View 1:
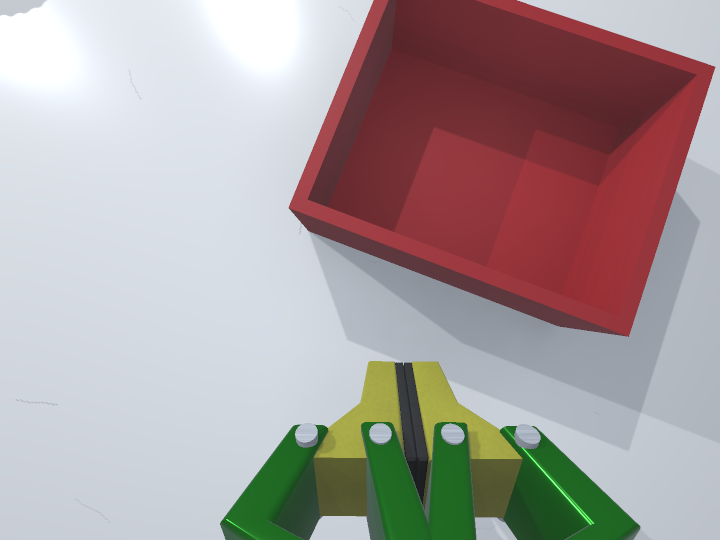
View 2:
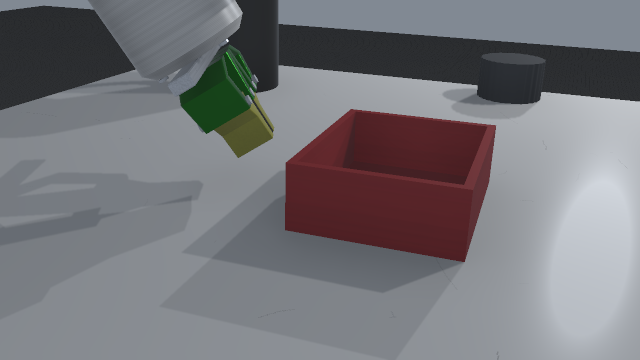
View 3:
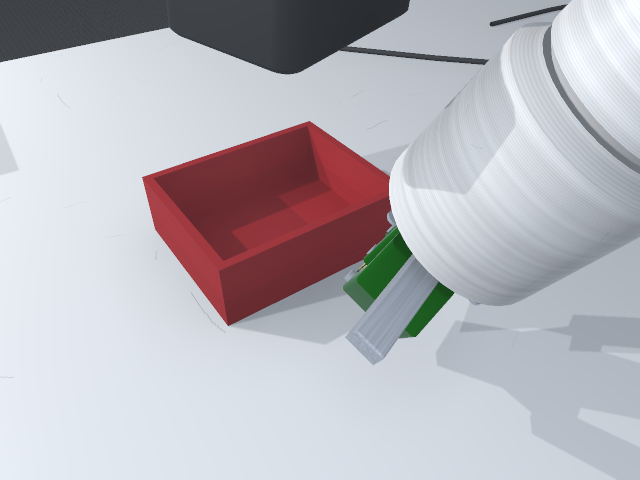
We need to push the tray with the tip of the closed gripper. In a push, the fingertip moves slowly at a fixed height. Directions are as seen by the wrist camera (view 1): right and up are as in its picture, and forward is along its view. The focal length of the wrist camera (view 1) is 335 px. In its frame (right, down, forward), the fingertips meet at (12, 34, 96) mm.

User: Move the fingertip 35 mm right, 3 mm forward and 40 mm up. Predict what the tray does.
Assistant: It slides, and turns counterclockwise by about 20° (seen from above).

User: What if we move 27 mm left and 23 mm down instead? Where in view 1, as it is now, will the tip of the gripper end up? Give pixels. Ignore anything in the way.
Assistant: (306, 467)

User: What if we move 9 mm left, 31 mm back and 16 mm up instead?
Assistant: (373, 363)

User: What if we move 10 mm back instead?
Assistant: (406, 402)

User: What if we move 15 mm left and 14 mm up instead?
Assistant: (349, 340)
